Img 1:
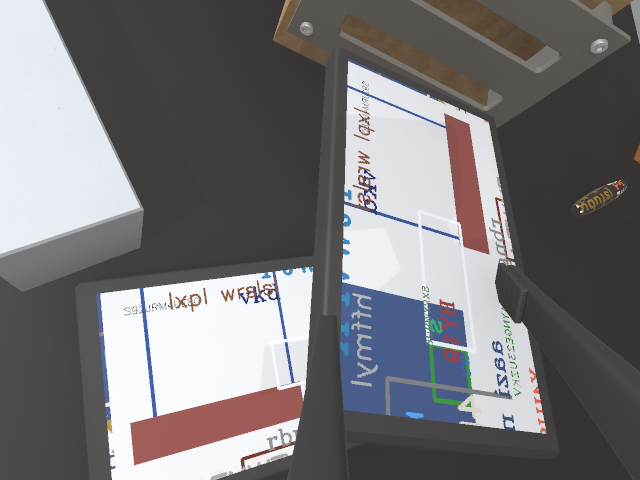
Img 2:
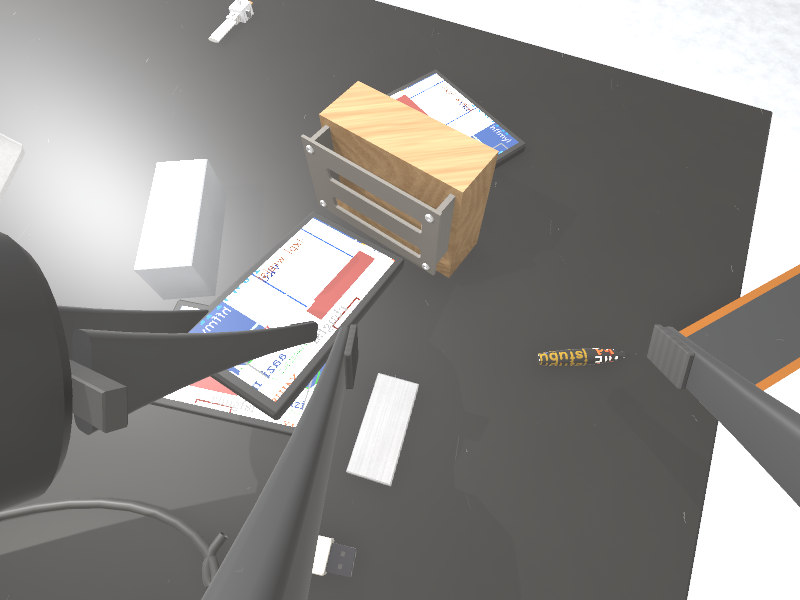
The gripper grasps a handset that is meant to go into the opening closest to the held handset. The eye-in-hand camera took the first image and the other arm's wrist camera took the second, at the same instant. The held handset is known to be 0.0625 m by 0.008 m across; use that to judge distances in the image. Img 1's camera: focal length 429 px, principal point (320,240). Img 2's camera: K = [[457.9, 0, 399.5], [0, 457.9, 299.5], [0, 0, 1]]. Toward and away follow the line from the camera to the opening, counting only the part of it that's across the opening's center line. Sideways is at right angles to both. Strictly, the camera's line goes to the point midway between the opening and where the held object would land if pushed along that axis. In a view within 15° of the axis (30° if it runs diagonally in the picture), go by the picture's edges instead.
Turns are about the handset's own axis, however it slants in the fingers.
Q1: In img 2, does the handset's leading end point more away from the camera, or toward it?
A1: Away
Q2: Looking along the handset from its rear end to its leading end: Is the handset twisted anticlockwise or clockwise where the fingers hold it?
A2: Clockwise
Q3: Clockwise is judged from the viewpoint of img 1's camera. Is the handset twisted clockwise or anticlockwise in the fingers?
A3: Clockwise
